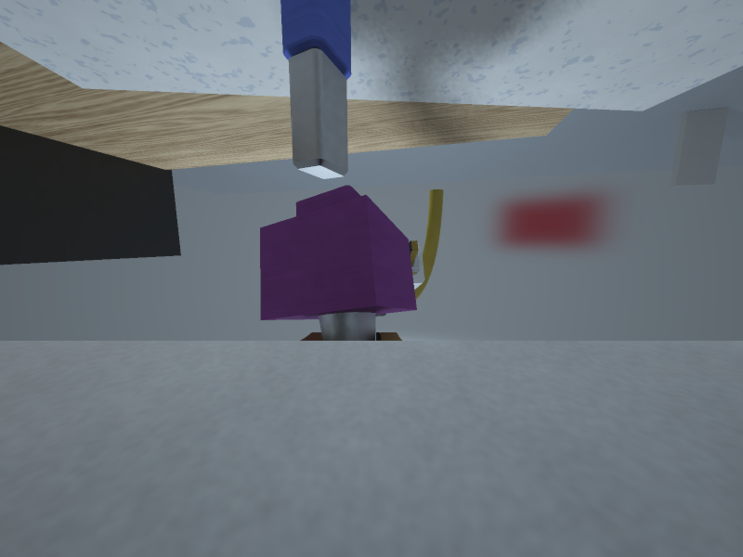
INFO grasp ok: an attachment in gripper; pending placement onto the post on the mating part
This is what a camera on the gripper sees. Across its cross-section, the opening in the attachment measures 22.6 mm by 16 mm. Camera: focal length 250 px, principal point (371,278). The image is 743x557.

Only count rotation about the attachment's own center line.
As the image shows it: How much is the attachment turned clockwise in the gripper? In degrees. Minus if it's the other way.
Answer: -24
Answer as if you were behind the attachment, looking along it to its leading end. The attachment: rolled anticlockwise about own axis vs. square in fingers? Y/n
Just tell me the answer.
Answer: Yes
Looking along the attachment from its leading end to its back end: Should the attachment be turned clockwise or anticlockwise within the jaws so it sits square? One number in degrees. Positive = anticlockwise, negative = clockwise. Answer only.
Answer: 24
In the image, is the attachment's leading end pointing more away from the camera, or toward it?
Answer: Away
